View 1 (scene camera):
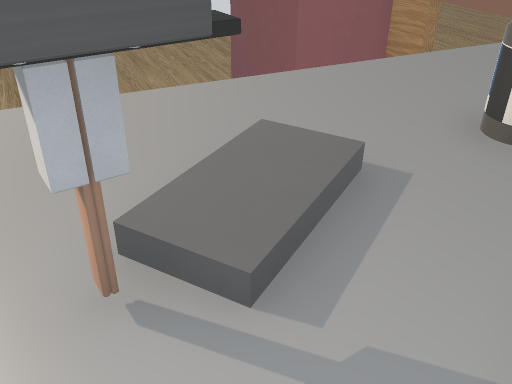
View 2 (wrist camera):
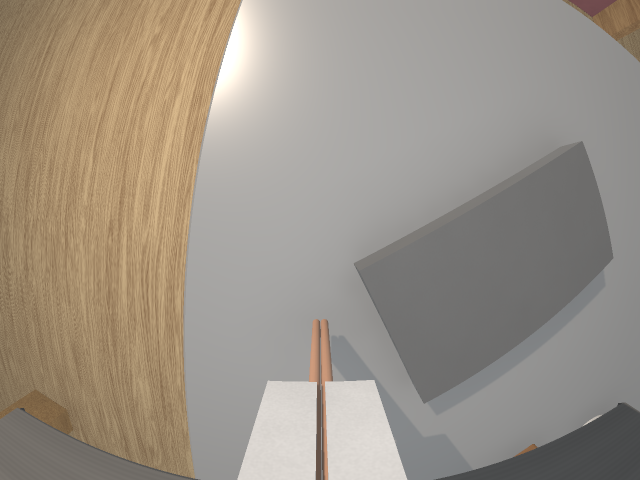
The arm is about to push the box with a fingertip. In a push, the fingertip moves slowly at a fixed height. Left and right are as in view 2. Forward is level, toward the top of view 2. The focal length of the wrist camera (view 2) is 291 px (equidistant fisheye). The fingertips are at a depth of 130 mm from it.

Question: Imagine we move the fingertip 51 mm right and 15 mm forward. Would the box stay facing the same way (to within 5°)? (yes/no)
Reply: yes
